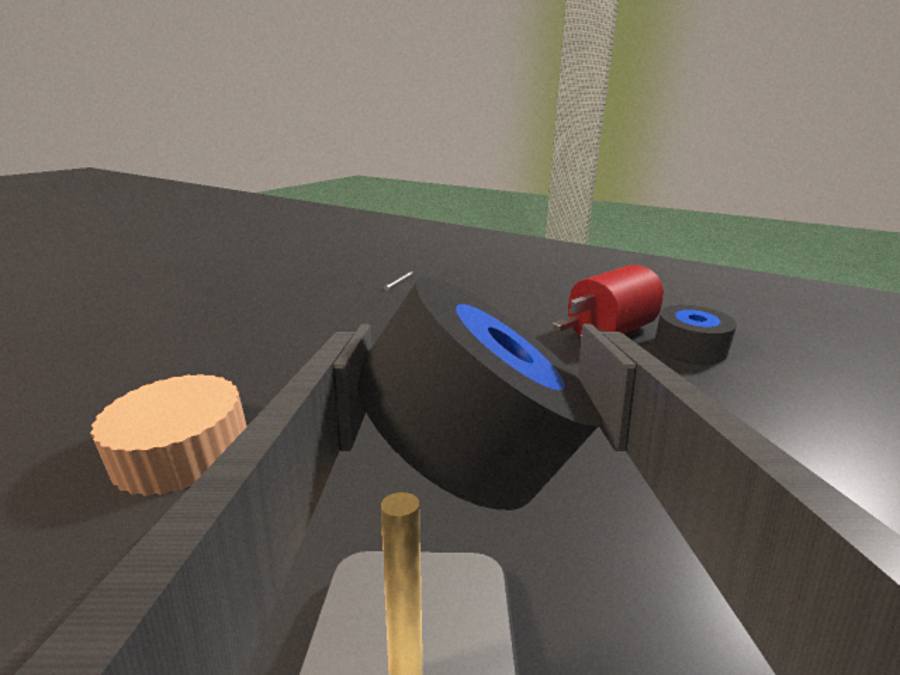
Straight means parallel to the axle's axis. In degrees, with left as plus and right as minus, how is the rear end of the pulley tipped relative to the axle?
-34.1°
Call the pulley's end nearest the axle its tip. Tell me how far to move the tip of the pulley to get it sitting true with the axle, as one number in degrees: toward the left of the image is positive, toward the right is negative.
-34.1°
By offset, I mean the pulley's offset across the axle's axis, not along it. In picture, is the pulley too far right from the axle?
Yes
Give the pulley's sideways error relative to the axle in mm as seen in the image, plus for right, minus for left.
+10 mm
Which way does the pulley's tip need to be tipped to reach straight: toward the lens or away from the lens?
Toward the lens, by 6.6°.
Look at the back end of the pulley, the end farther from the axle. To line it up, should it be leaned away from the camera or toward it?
Away
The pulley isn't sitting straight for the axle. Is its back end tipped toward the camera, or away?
Toward
